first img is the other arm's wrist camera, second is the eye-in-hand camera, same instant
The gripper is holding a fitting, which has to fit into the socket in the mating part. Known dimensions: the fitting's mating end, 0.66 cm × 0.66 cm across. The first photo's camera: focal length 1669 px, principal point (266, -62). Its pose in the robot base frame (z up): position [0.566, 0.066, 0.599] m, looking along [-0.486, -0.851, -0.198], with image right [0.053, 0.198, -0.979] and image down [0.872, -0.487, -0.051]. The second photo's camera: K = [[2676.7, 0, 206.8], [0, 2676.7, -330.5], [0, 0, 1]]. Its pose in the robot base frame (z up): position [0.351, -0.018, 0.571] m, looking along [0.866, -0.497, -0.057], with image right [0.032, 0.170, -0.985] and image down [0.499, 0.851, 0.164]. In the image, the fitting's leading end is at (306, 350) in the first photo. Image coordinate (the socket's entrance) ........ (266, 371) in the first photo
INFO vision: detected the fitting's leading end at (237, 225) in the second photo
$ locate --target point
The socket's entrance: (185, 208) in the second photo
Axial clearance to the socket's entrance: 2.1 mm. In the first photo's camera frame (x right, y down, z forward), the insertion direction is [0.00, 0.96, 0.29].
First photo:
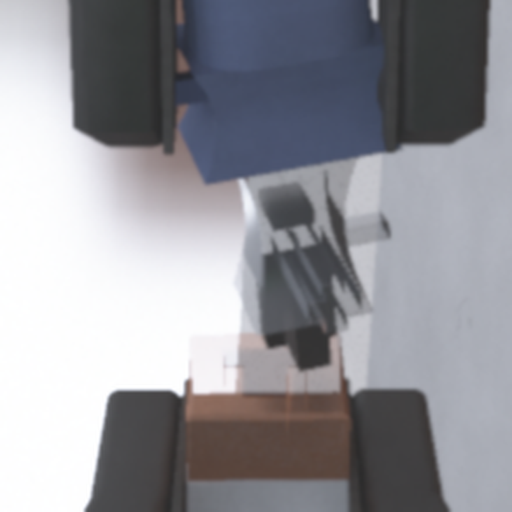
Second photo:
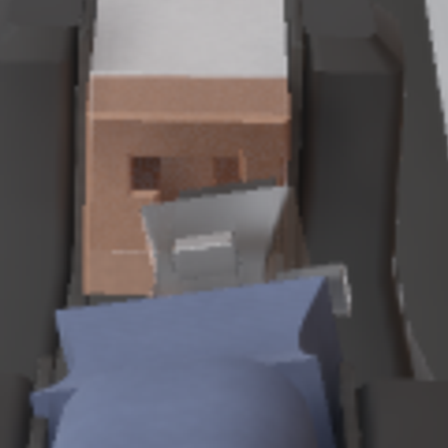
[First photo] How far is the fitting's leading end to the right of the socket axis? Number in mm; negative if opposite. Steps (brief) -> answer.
Leading end at (306, 350), socket at (266, 371)
Gap along the axis ≈ 2.1 mm
Pushed straight in, it lands at (306, 371)
Its miss has a component of 39.6 px to the right
Scale that way ≈ 11.31 px/mm
Offset = 39.6 / 11.31 = 3.5 mm
=> 3.5
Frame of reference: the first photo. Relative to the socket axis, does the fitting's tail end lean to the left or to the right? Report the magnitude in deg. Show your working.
Leading end at (306, 350)
30 mm back along its center line: (277, 31)
If it were straight, that would be at (309, 30)
The difference has a component of 31.7 px to the left
At about 12.08 px/mm, that's 31.7 / 12.08 = 2.6 mm
Its tail end leans asin(2.6 / 30) = 5° that way, so its leading end points to the right
=> 5° left
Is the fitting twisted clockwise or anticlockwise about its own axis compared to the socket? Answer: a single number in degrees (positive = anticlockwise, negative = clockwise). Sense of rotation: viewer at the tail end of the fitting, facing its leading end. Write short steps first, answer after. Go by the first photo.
Across its leading end, its midline runs from (270, 358) to (342, 343)
Matched to the socket, that would run from (269, 354) to (343, 347)
So it's rolled about 12° anticlockwise
=> 12
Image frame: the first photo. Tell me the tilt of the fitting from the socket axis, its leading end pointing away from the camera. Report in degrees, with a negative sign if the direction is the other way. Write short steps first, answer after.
If it were straight, the fitting would be seen about 59° from end-on
It's seen about 59° from end-on
Its tail end leans 59 - 59 = 0°
=> 0
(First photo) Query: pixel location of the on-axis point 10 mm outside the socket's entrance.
(266, 269)
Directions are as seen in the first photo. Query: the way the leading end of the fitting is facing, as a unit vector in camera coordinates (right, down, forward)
[0.09, 0.95, 0.29]
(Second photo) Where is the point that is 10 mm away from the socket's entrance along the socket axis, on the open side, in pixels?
(183, 281)
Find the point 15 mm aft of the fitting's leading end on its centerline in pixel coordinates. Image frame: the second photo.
(217, 339)
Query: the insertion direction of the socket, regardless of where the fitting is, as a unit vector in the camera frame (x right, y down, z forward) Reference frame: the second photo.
[0.01, -0.28, 0.96]
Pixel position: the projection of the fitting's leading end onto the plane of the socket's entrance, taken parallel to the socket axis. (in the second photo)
(237, 210)
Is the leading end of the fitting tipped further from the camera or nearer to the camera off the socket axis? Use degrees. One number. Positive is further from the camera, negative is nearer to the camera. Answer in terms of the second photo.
0
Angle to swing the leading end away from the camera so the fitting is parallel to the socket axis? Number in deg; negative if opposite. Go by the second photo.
0
